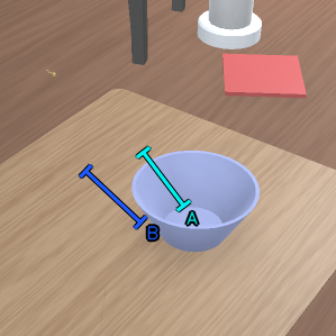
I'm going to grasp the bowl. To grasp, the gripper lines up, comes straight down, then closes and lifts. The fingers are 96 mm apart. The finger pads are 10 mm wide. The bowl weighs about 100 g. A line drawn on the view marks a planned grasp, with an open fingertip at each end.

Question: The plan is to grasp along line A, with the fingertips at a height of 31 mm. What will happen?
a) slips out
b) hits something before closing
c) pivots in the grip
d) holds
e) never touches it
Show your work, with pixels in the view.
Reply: Open fingertips: (143, 152) and (183, 205)
Way in: clear.
The fingers overlap it by 21 mm from their tips.
Width at the pads: 16 mm
Once gripped, the pads press on it about 20° from head-on.
Weight: about 100 g
Center of mass: (193, 210), 53 mm horizontally from the middle of where it's gripped
That's more twist than the pads can resist.
Answer: c
